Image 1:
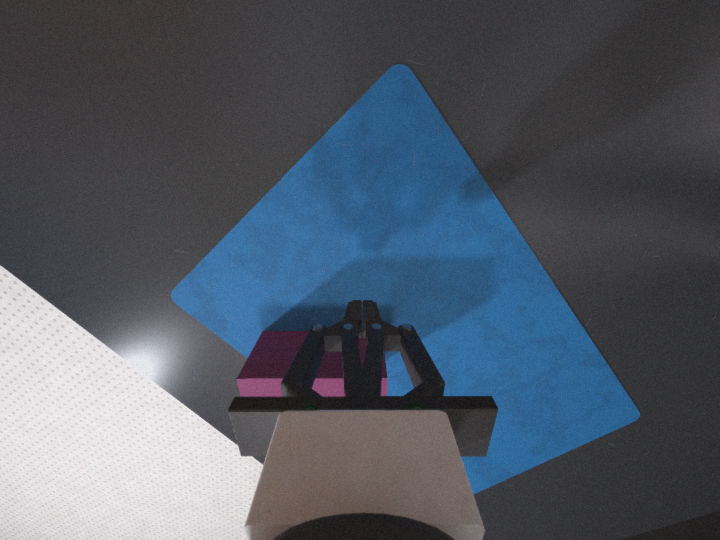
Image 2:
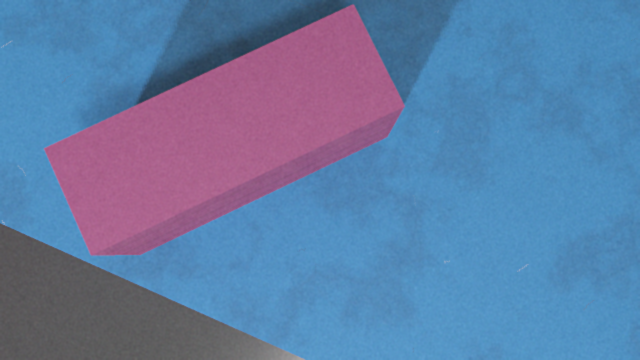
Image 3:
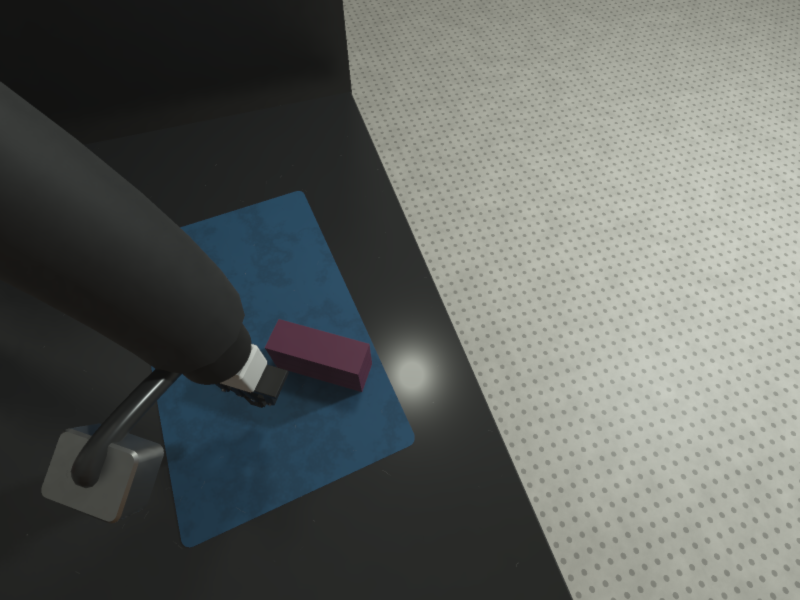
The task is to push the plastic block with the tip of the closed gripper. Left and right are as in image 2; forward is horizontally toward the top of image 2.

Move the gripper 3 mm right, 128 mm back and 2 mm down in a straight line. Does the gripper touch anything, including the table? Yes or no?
Yes
